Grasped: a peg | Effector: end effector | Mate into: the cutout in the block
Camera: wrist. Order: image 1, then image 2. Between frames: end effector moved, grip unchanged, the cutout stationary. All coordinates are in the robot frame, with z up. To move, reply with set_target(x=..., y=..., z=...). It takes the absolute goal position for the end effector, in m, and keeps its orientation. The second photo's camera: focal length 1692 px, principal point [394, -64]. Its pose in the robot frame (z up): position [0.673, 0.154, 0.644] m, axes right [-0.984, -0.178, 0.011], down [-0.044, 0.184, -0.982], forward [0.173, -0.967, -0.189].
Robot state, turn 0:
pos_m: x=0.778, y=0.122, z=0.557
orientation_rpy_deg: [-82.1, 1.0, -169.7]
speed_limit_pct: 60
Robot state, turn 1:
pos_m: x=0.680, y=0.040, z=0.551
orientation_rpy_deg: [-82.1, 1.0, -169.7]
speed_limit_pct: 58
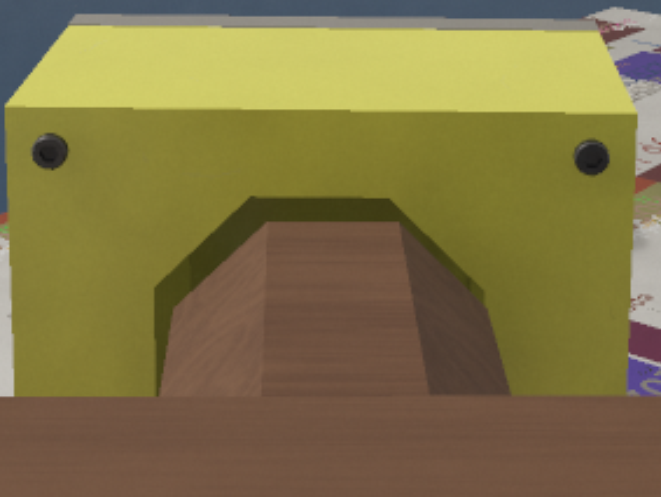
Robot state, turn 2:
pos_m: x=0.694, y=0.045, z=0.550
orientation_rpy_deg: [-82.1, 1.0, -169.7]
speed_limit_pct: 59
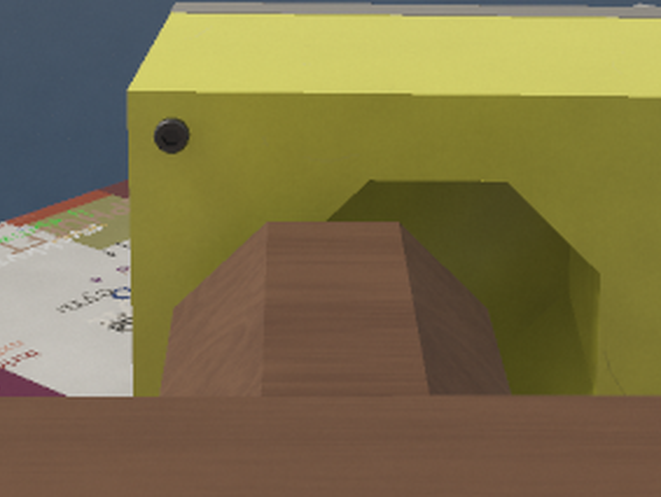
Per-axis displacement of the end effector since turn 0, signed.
x=-0.084, y=-0.077, z=-0.007

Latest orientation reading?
[-82.1, 1.0, -169.7]
